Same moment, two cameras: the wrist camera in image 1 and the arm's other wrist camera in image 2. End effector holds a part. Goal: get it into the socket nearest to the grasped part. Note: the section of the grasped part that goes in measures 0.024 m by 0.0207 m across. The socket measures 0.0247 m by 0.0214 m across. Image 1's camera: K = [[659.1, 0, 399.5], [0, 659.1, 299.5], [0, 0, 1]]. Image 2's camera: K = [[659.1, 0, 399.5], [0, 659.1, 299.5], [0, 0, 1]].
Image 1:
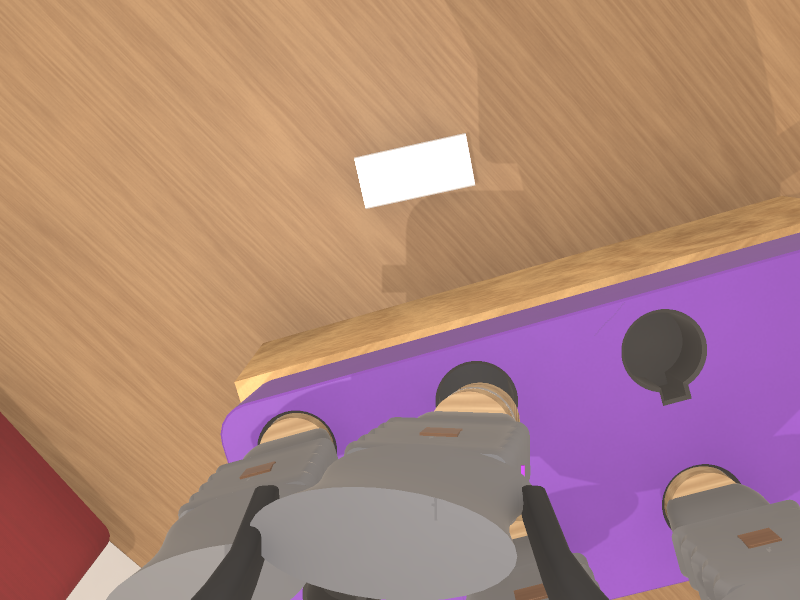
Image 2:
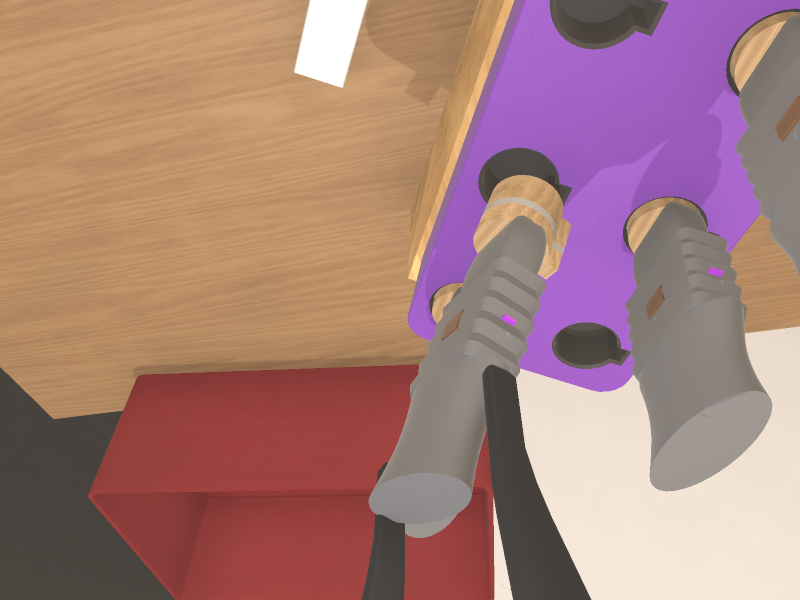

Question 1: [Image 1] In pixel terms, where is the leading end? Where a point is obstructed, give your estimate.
x=481, y=420

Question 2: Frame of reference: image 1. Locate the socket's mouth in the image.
x=476, y=401

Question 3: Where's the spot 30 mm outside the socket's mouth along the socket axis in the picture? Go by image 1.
x=484, y=432

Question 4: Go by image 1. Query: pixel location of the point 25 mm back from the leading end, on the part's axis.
x=465, y=439

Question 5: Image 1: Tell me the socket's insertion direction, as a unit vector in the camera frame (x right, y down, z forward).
[0.05, -0.09, 0.99]

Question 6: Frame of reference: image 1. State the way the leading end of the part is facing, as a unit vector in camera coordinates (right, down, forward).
[0.28, 0.00, 0.96]

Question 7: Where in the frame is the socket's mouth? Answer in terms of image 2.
x=518, y=183

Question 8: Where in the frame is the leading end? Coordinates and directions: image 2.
x=527, y=202

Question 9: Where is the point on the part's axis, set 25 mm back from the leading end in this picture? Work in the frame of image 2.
x=504, y=265

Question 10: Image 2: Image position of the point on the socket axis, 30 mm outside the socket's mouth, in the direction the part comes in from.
x=512, y=245

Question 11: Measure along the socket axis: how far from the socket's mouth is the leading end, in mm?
8.4 mm

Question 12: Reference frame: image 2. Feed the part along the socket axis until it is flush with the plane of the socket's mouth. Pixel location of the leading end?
x=528, y=186

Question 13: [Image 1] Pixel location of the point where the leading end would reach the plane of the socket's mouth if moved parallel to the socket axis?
x=479, y=412

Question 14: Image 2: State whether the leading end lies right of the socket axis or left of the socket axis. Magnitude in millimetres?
3.0 mm right

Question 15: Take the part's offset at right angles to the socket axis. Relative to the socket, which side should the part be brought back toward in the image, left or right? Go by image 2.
Left

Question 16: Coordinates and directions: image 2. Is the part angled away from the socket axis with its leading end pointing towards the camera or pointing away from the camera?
towards

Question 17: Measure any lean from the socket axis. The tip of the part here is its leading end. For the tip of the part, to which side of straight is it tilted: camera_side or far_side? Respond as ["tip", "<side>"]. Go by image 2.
["tip", "camera_side"]

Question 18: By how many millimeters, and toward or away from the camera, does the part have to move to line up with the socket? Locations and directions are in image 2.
0.9 mm toward the camera.

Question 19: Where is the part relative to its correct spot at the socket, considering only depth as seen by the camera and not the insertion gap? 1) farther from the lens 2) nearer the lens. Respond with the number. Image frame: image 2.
1

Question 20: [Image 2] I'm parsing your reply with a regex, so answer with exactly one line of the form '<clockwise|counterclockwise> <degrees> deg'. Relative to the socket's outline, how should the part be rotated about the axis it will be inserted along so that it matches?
counterclockwise 14 deg

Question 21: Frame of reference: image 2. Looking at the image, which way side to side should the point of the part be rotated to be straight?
Left

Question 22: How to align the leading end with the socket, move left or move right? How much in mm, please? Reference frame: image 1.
0.9 mm left

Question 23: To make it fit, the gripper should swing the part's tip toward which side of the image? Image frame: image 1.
Left

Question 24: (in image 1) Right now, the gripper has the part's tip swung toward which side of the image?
Right
